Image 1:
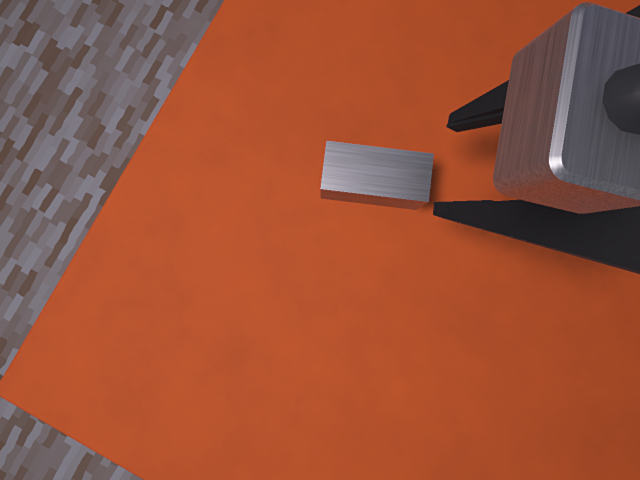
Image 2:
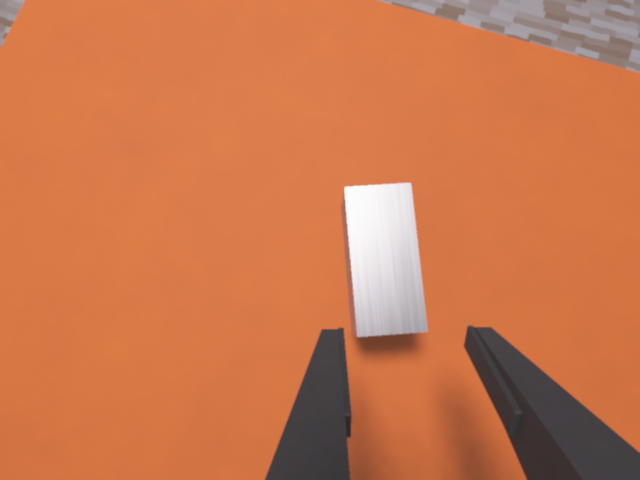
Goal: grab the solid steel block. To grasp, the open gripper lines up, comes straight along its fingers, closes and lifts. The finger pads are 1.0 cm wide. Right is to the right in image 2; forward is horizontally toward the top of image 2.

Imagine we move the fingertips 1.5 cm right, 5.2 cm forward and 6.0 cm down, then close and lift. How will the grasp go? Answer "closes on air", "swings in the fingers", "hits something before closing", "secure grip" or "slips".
hits something before closing

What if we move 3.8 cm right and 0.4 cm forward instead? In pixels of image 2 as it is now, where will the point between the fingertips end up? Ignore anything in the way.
[502, 325]

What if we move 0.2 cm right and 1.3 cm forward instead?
[407, 301]

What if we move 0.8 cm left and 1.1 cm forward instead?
[382, 306]

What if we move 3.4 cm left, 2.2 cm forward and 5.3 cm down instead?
[315, 284]
